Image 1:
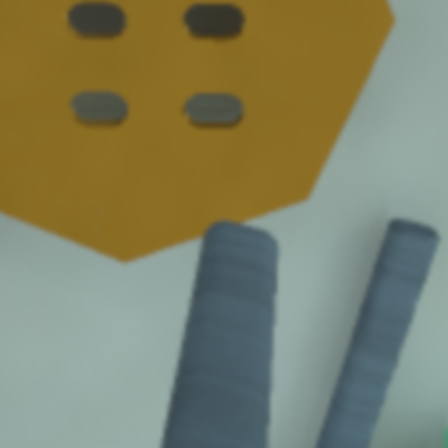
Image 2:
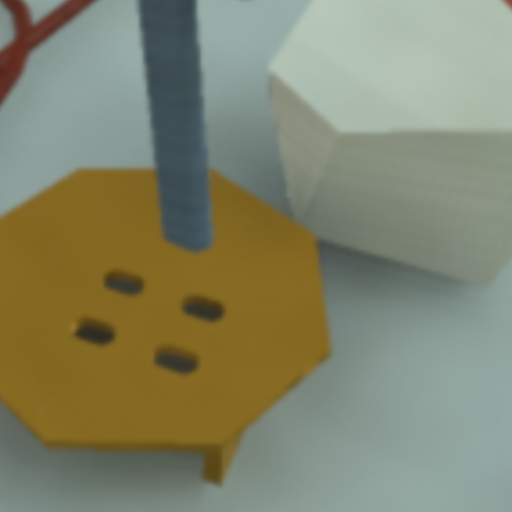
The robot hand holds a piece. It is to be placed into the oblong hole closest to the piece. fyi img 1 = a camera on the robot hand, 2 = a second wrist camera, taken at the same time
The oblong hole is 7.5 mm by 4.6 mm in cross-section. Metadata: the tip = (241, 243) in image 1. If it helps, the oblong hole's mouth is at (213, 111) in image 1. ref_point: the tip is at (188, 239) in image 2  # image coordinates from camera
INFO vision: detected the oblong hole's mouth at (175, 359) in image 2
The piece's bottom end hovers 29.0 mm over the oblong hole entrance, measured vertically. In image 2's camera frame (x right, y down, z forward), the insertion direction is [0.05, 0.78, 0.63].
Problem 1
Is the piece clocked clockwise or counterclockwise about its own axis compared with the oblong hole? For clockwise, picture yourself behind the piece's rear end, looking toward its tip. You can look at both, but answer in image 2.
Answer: clockwise
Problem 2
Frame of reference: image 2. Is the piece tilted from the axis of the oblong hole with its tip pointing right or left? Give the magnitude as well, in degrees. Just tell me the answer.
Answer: right, 4 deg
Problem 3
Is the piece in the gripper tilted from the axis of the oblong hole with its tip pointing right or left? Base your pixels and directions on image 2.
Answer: right
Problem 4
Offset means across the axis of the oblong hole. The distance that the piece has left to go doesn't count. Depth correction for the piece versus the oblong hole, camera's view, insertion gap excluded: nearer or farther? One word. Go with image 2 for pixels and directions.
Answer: farther
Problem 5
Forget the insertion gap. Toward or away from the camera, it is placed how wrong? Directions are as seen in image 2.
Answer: Too much toward the camera
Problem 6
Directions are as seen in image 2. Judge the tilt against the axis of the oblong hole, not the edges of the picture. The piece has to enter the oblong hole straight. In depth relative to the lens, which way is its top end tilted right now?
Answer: Away from the lens
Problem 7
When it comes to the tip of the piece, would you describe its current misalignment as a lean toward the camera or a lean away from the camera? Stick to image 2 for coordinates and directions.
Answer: Toward
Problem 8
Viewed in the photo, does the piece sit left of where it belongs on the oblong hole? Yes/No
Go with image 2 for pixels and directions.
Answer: No
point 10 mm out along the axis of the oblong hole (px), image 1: (212, 143)
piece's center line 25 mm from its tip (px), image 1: (220, 406)
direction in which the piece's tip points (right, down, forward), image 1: [0.18, -0.26, 0.95]
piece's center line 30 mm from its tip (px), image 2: (171, 51)
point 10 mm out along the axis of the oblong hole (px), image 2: (175, 316)
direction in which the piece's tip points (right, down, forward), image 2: [0.11, 0.80, 0.59]
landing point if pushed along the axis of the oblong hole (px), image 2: (188, 375)
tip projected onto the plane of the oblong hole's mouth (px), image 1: (237, 127)
